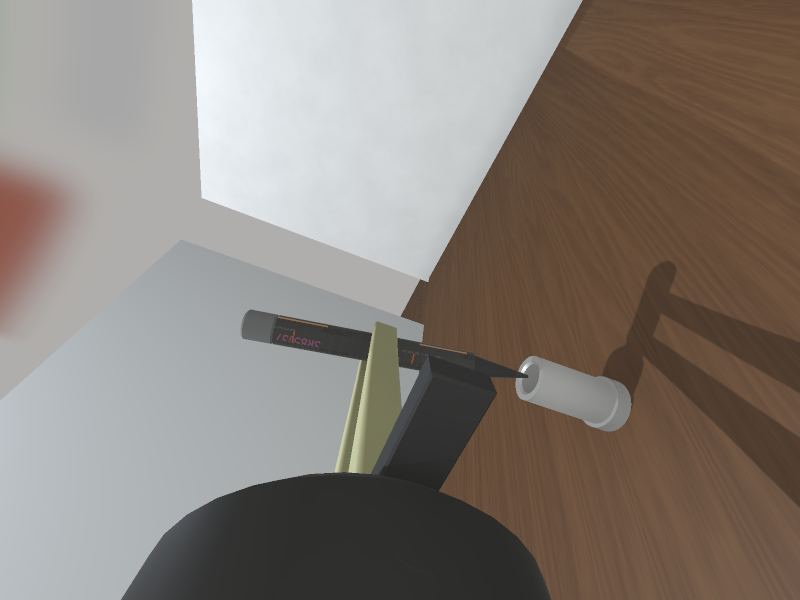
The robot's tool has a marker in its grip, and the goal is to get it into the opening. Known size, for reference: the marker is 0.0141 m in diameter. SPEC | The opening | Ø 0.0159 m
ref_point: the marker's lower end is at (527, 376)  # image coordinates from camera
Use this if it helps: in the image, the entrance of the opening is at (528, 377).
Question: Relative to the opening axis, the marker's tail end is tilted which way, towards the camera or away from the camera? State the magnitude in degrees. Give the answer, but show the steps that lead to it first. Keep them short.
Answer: If it were straight, the marker would be seen about 59° from end-on
It's seen about 60° from end-on
Its tail end leans 60 - 59 = 1° away from the camera, so its leading end points towards the camera
Answer: away, 1°
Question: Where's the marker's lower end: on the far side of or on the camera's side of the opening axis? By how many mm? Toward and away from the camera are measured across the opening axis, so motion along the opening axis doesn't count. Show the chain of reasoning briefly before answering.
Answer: Leading end at (527, 376), opening at (528, 377)
Gap along the axis ≈ 2.9 mm
Pushed straight in, it lands at (532, 378)
Its miss has a component of 4.0 px towards the camera
Scale that way ≈ 1.06 px/mm
Offset = 4.0 / 1.06 = 3.8 mm
Answer: camera's side, 3.8 mm
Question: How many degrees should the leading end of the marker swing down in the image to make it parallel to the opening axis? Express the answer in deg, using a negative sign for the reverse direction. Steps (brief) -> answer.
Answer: Leading end at (527, 376)
50 mm back along its center line: (437, 359)
If it were straight, that would be at (441, 346)
The difference has a component of 13.5 px down in the image
At about 1.98 px/mm, that's 13.5 / 1.98 = 6.8 mm
Its tail end leans asin(6.8 / 50) = 8° that way, so its leading end points up in the image
Answer: 8
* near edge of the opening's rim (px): (536, 380)
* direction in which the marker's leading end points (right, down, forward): [0.97, 0.20, 0.14]
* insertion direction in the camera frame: [0.93, 0.33, 0.14]
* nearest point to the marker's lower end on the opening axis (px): (523, 375)
